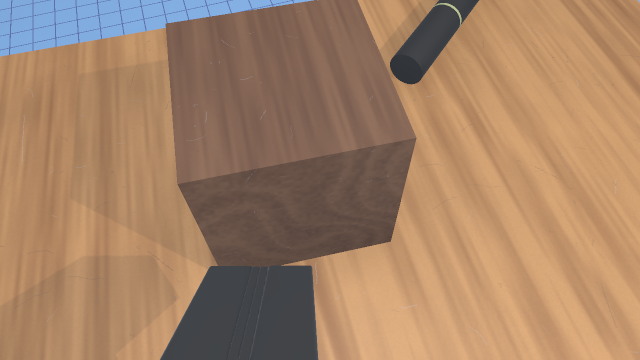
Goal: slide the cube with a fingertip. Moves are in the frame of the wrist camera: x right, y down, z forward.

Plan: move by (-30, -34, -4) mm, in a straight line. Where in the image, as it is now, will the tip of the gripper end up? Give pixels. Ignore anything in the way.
(119, 139)

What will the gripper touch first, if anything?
Nothing
